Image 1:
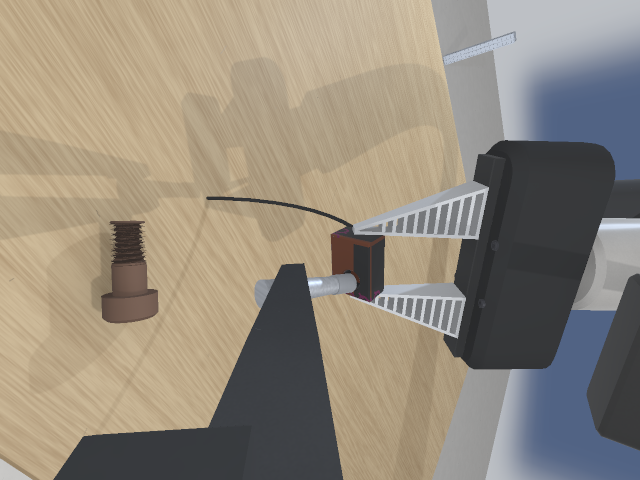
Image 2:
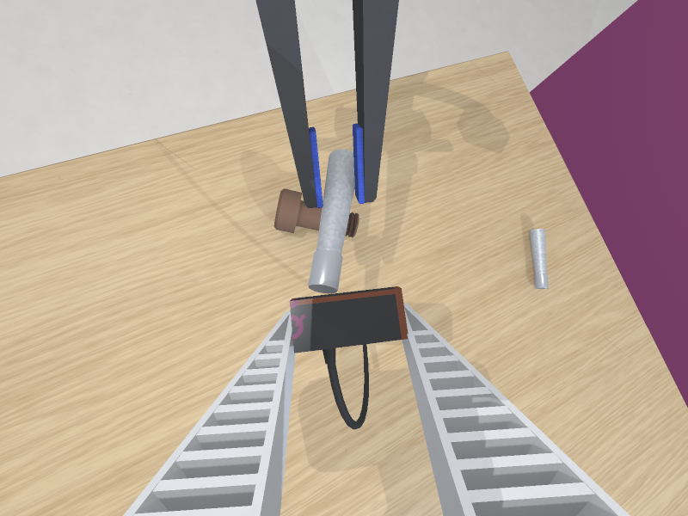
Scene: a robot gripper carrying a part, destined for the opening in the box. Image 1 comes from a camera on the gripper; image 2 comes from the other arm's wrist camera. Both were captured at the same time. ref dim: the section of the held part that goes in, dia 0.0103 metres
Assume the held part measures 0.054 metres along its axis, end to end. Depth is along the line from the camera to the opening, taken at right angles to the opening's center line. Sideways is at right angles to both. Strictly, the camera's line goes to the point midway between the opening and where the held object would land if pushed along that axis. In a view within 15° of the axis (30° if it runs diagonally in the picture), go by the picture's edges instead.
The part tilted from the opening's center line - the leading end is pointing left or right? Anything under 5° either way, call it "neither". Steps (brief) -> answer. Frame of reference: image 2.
Leading end at x=322, y=289
50 mm back along its center line: x=342, y=169
If it were straight, that would be at x=308, y=151
The difference has a component of 33.8 px right
At about 2.63 px/mm, that's 33.8 / 2.63 = 12.9 mm
Its tail end leans asin(12.9 / 50) = 15° that way, so its leading end points left
Answer: left
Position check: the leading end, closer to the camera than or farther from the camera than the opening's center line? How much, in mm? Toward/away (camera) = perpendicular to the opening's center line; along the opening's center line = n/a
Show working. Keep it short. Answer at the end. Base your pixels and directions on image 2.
Image 2: leading end at x=322, y=289, opening at x=323, y=296
Image 1: leading end at x=350, y=282, opening at x=350, y=280
Let g be the gap along the axis, d the offset away from image 2's camera, and s the offset to the right in image 2
s ≈ 0.0 mm
In image 2 it looks 2.4 mm out along the axis: 1.0 g - 0.04 d = 2.4
In image 1 it looks 1.1 mm across the axis (down is positive): -0.68 d - 0.74 s = 1.1
Solving: g = 2.3 mm, d = -1.6 mm
Answer: closer, 1.6 mm
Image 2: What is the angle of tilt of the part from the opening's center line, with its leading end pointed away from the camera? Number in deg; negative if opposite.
-13
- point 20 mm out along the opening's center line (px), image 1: x=328, y=295
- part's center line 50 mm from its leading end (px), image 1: x=269, y=293
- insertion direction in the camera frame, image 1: [0.63, -0.31, 0.72]
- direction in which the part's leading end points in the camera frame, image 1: [0.77, -0.01, 0.64]
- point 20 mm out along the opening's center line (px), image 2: x=317, y=239
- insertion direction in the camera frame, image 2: [0.12, 0.98, -0.15]
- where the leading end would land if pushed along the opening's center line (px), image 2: x=323, y=296
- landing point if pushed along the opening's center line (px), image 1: x=352, y=281
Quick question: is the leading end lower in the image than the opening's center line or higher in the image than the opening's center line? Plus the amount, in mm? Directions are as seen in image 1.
lower, 1.1 mm
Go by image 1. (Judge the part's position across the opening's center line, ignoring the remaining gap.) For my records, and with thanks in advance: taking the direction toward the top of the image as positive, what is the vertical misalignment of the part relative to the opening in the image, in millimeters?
-1.1 mm
